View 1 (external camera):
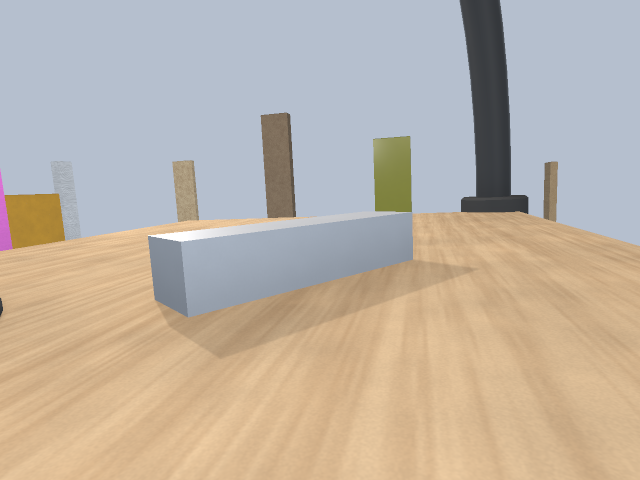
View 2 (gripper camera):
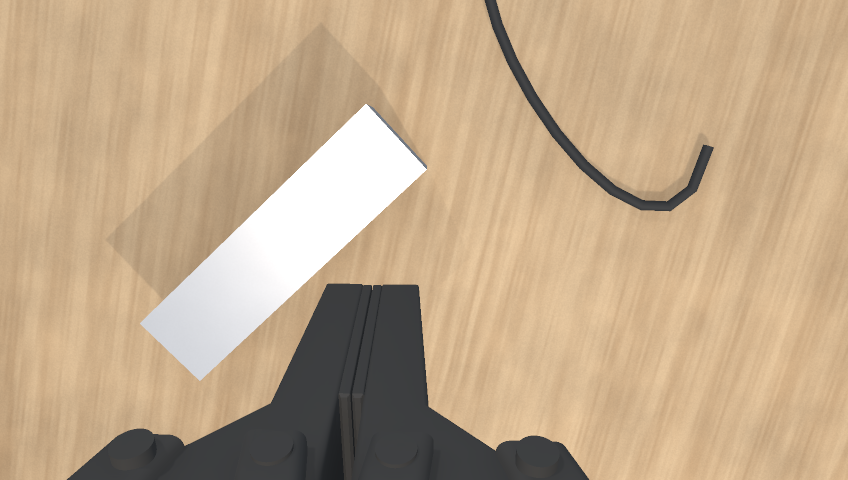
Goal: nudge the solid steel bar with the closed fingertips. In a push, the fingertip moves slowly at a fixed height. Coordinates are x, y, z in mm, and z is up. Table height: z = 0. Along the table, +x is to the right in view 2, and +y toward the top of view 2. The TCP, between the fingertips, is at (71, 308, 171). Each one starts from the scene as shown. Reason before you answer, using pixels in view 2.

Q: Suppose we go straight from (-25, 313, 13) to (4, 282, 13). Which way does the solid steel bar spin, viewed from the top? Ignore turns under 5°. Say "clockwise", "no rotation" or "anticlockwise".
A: Center of mass: (287, 242)
Path: (193, 203) to (261, 272)
Looking along the push, its line passes 19 mm right of the center of mass.
Pushing on the right turns it counterclockwise.
Answer: anticlockwise

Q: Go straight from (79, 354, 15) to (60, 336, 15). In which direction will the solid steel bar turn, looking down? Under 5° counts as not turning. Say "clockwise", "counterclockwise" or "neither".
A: Center of mass: (287, 242)
Path: (427, 110) to (383, 152)
The line of the push goes through the center of mass.
That leaves almost no lever to turn it.
Answer: neither

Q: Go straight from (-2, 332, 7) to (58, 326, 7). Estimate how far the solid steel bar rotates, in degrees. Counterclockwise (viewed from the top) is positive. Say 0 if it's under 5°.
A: Center of mass: (287, 242)
Path: (248, 161) to (379, 174)
Looking along the push, its line passes 34 mm left of the center of mass.
Pushing on the left turns it clockwise.
Answer: -26

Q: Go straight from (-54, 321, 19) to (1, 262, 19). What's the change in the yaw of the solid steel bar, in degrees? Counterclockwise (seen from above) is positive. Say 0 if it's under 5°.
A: Center of mass: (287, 242)
Path: (122, 187) to (254, 318)
Looking along the push, its line passes 34 mm right of the center of mass.
Pushing on the right turns it counterclockwise.
Answer: 33

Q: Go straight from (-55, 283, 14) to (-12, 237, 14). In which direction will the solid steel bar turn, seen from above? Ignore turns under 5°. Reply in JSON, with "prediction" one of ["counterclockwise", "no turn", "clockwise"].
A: Center of mass: (287, 242)
Path: (131, 269) to (232, 367)
Looking along the push, its line passes 61 mm right of the center of mass.
Pushing on the right turns it counterclockwise.
Answer: {"prediction": "counterclockwise"}

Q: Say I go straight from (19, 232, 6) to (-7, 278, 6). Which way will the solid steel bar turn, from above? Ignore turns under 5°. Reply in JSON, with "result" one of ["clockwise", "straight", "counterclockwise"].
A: Center of mass: (287, 242)
Path: (301, 368) to (243, 277)
Looking along the push, its line passes 29 mm left of the center of mass.
Pushing on the left turns it clockwise.
Answer: {"result": "clockwise"}
